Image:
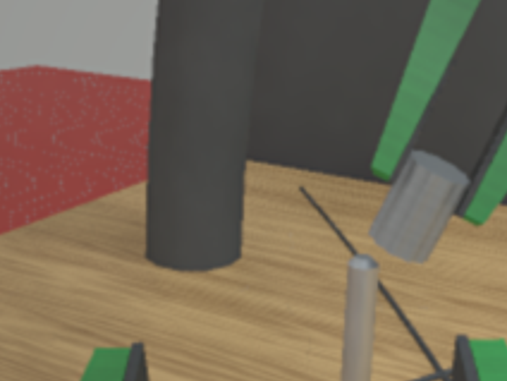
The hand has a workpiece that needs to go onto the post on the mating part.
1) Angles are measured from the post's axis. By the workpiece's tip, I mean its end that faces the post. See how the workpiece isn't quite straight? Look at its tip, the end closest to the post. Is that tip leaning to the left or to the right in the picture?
Left
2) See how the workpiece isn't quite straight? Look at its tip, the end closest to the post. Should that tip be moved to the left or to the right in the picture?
Right
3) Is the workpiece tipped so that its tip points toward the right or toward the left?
Its tip points toward the left.
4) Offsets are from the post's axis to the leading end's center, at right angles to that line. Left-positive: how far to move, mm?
8.0 mm
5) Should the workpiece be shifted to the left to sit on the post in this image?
Yes
